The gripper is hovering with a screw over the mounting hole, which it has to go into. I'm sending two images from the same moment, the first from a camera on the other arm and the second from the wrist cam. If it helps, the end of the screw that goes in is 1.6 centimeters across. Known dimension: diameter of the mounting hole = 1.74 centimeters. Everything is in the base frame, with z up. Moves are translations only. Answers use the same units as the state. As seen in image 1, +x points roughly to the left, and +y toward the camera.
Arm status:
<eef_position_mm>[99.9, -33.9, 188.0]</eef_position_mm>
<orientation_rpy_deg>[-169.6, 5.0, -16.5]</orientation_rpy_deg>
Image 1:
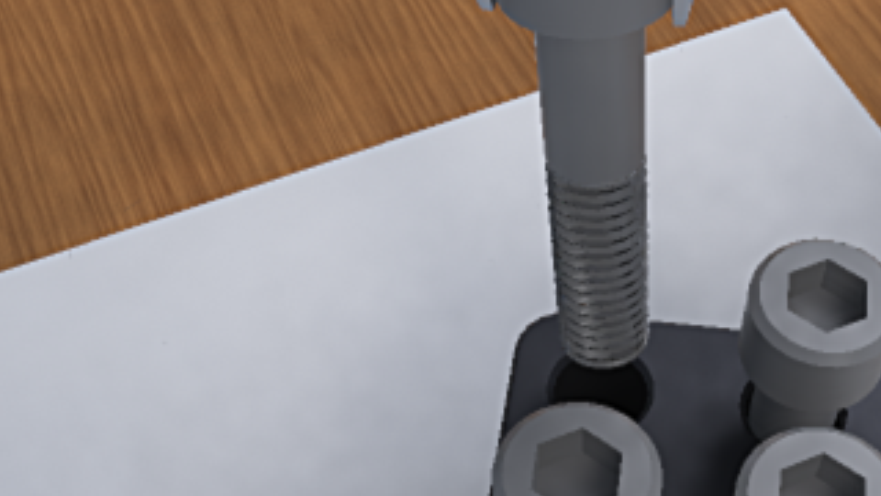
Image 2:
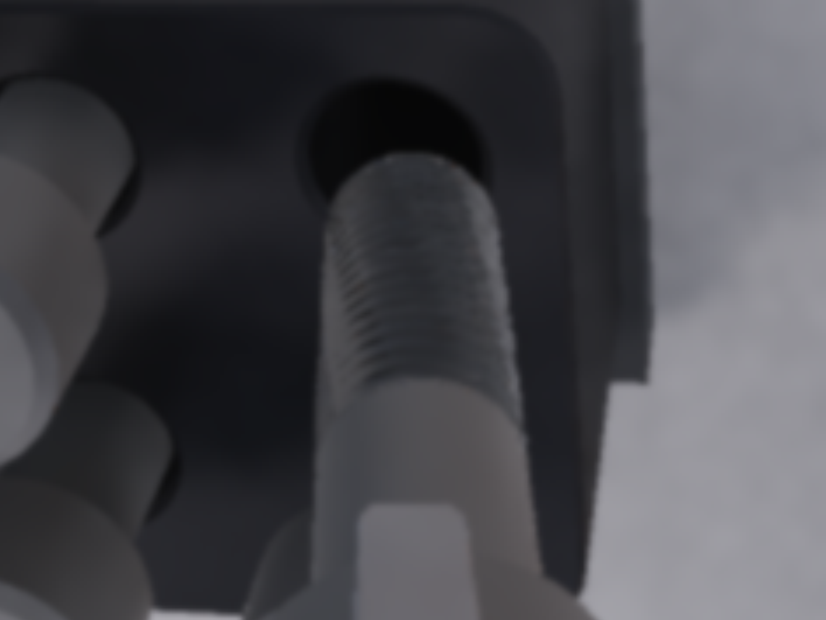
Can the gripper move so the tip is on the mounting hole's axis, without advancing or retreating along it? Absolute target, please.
[100.7, -30.4, 188.0]
